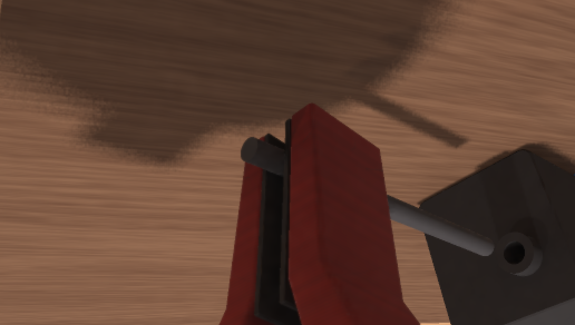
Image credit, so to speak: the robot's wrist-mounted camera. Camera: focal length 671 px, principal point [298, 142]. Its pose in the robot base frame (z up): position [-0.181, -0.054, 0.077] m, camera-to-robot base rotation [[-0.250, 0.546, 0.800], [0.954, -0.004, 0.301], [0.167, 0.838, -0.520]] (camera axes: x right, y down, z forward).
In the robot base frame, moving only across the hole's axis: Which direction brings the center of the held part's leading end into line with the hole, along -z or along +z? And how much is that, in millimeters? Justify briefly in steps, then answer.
Move down in the image ≈ -0.8 mm, along [0.55, -0.32, 0.78]
Move farther from the camera ≈ 0.7 mm, along [0.67, -0.39, -0.63]
z: -0.8 × 0.78 + 0.7 × -0.63 = -1.1 mm
Final answer: 1.1 mm -z
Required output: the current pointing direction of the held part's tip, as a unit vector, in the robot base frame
[0.50, 0.87, 0.06]
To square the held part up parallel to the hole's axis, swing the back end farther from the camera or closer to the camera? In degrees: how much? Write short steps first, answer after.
If it were straight, the held part would be seen about 31° from end-on
It's seen about 34° from end-on
Its back end leans 34 - 31 = 3° farther from the camera, so its tip points closer to the camera
Final answer: 3° closer
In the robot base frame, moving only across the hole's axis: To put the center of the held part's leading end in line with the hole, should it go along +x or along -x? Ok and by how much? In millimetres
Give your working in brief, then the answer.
Move down in the image ≈ -0.8 mm, along [0.55, -0.32, 0.78]
Move farther from the camera ≈ 0.7 mm, along [0.67, -0.39, -0.63]
x: -0.8 × 0.55 + 0.7 × 0.67 = 0.0 mm
Final answer: 0.0 mm
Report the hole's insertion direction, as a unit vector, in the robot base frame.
[0.50, 0.87, 0.00]
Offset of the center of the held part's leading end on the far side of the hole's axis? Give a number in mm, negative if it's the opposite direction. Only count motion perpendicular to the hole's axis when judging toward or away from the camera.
-0.7
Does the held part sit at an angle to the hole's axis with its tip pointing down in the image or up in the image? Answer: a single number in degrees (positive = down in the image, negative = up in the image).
3
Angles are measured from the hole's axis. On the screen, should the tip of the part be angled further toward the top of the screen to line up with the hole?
Yes
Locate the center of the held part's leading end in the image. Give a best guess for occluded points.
[485, 247]
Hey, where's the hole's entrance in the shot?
[514, 252]
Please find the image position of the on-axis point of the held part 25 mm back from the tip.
[417, 218]
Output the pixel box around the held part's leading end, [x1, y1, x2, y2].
[477, 237, 494, 256]
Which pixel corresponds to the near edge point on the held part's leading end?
[493, 249]
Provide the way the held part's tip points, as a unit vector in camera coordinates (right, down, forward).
[0.71, 0.32, 0.62]
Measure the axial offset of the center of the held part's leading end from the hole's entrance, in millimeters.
13.5
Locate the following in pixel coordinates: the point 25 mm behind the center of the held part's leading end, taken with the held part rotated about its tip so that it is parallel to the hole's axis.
[419, 225]
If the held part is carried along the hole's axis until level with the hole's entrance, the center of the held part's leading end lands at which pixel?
[515, 256]
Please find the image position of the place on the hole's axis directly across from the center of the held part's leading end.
[484, 242]
